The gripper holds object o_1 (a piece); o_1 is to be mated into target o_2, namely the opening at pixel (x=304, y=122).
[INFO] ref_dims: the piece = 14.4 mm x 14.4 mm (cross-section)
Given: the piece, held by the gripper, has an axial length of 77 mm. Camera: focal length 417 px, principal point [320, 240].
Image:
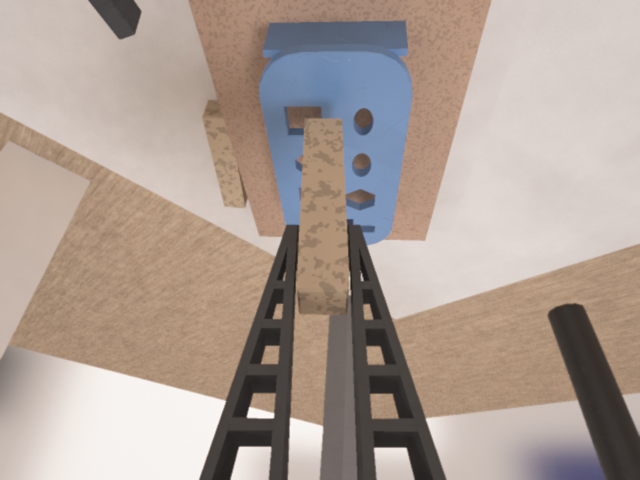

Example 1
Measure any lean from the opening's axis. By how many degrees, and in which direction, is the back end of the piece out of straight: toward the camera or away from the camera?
4°, toward the camera
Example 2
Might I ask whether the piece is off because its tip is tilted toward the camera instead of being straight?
No
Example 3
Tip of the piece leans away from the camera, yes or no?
Yes
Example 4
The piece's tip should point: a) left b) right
b
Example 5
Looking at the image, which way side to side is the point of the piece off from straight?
Left
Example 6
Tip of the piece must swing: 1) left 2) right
2
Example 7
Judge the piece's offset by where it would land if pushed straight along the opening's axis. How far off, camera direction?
6.7 mm too close to the camera.
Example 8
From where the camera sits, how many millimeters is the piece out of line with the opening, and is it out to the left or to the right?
8.4 mm, to the right
